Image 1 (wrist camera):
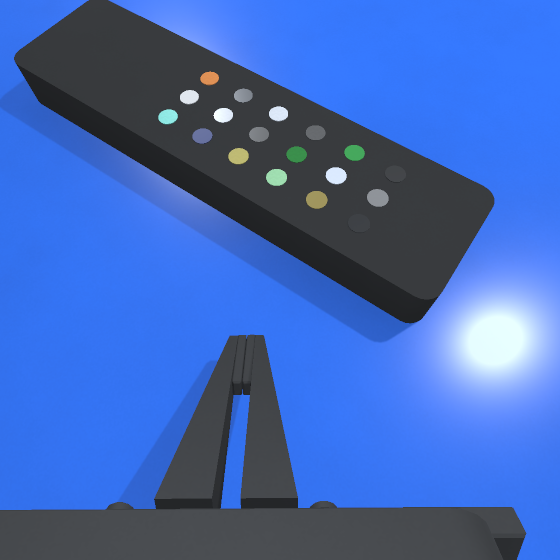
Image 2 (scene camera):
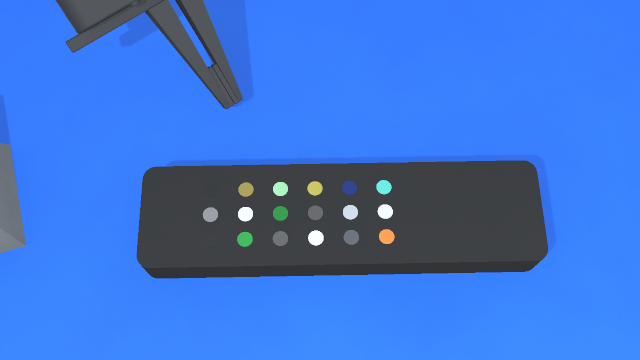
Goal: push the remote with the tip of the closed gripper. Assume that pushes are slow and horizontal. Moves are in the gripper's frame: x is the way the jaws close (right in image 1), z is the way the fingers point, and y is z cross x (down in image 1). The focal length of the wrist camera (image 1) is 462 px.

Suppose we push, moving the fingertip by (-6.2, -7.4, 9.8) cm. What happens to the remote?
It slides, and turns clockwise by about 15° (seen from above).

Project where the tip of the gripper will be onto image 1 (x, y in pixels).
(106, 60)

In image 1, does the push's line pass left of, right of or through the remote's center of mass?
Left of it

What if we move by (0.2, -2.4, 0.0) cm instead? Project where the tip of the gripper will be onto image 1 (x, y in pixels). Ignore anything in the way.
(250, 268)

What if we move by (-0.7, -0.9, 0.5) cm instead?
(225, 305)
